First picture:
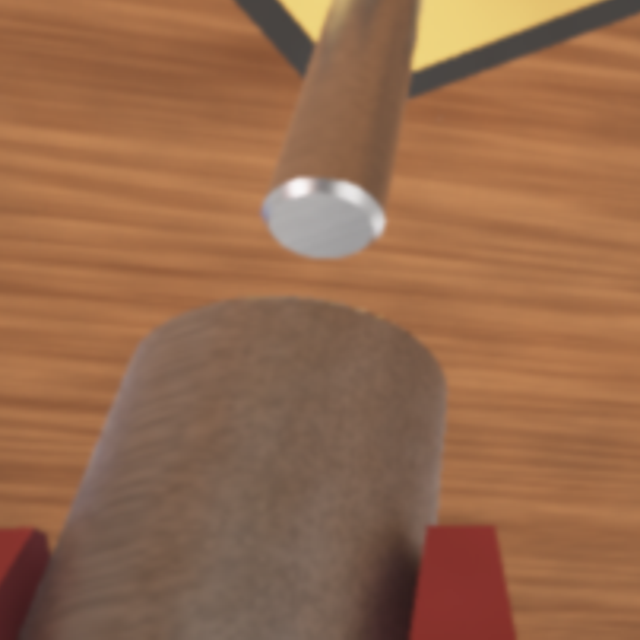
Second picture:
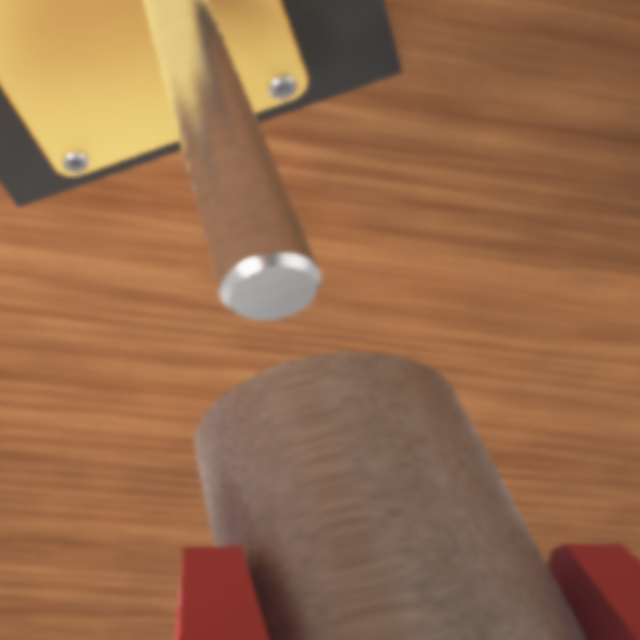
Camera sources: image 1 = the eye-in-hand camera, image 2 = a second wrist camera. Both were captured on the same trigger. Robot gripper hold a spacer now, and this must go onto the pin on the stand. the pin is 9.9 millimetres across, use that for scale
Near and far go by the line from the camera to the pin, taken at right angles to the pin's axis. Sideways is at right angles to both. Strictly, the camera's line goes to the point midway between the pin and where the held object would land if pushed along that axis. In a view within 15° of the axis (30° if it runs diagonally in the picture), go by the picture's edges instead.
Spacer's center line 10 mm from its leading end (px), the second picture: (375, 574)
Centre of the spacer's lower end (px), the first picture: (293, 385)
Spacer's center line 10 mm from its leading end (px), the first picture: (251, 562)
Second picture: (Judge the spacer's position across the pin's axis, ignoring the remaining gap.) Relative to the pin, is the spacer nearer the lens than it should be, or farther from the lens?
Farther
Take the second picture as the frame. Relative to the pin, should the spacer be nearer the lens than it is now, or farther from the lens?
Nearer
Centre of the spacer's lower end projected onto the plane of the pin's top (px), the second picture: (279, 297)
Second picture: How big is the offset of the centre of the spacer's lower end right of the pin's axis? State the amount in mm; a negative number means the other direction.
0.4
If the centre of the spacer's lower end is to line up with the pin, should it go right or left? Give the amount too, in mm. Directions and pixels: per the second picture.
0.4 mm left
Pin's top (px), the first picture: (321, 226)
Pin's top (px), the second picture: (273, 293)
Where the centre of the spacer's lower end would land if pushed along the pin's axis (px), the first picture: (330, 230)
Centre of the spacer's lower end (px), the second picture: (323, 426)
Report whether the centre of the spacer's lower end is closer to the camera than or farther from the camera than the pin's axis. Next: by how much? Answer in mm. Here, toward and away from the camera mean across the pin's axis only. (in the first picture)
0.3 mm farther
